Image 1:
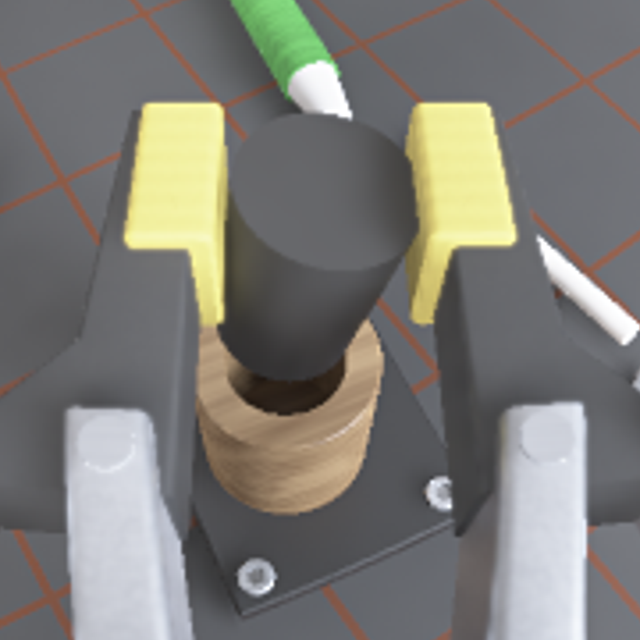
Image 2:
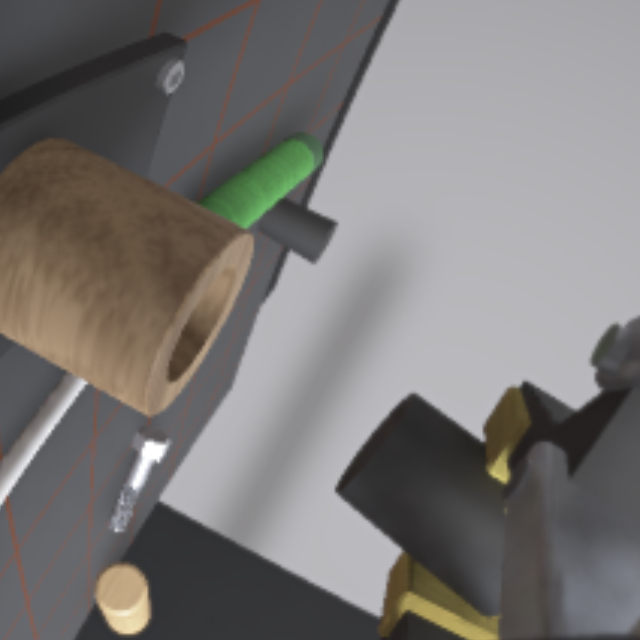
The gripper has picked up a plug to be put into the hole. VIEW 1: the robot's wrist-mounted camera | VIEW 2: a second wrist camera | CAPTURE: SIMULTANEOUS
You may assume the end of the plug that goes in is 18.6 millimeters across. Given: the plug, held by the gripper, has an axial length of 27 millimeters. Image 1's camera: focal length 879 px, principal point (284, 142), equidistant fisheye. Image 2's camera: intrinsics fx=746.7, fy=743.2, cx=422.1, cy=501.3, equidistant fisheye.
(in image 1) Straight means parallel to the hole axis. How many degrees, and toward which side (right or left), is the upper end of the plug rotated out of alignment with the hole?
9.7° to the right

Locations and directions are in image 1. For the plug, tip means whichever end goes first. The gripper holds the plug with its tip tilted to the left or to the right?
The tip is tilted to the left.

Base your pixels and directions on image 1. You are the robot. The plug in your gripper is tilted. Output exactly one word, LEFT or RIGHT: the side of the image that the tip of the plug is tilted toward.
LEFT

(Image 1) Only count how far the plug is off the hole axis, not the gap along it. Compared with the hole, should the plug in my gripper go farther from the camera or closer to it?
It should go farther from the camera.

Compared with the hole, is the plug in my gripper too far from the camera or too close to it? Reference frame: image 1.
It's too close to the camera.

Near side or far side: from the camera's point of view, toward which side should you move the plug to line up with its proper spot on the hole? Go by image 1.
Far side
